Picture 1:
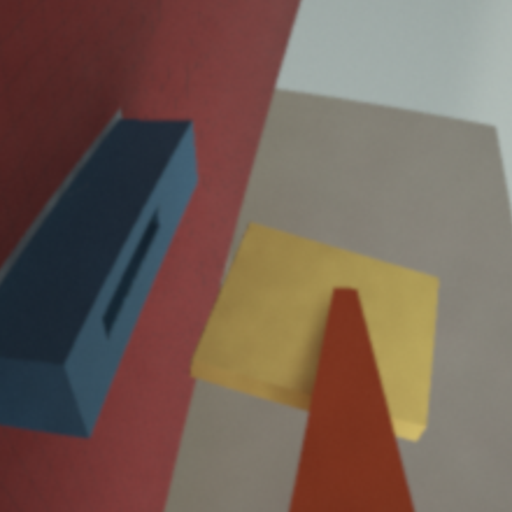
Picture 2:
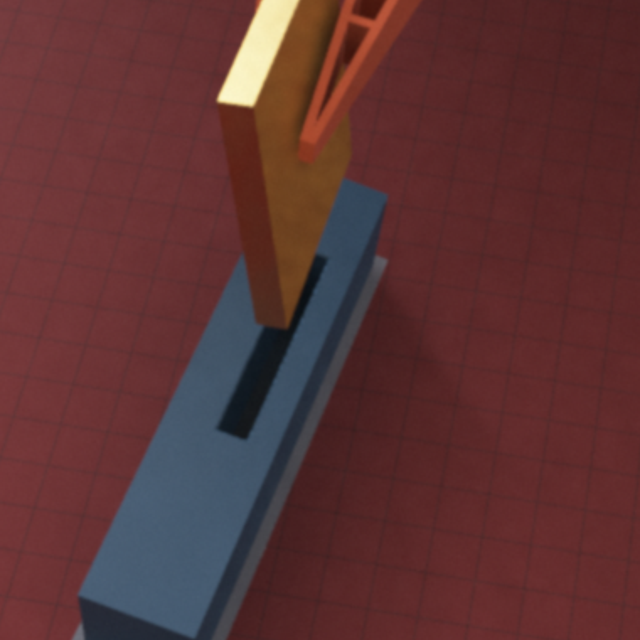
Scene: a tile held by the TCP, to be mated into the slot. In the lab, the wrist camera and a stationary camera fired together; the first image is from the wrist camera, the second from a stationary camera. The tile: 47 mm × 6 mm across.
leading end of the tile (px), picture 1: (221, 291)
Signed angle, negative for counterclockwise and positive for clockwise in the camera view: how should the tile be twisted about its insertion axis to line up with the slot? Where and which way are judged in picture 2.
5°
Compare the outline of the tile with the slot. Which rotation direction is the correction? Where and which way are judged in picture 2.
Clockwise
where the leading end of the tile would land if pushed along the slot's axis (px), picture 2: (296, 307)
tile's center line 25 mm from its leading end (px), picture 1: (324, 322)
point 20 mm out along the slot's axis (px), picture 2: (281, 284)
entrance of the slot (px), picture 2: (274, 340)
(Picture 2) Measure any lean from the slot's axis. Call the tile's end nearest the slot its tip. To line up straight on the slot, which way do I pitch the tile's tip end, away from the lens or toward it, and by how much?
Away from the lens, 8°
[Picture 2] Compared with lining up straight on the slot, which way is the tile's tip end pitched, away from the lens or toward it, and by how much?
Toward the lens, 8°
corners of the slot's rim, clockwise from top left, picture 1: (158, 205), (161, 224), (108, 339), (102, 318)
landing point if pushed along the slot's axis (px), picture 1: (123, 284)
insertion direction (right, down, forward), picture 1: [-1.00, -0.06, 0.06]
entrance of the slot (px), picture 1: (135, 265)
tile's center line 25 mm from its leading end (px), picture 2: (293, 132)
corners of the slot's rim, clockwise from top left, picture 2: (300, 247), (328, 257), (247, 440), (216, 428)
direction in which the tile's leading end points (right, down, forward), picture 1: [-0.96, -0.28, 0.00]
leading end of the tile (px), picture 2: (305, 236)
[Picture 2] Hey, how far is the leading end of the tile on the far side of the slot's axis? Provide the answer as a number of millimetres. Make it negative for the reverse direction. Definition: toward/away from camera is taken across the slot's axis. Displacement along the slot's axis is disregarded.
8.6
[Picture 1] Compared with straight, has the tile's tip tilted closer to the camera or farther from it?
Closer to the camera.
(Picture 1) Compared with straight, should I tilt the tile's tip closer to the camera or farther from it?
Farther from the camera.
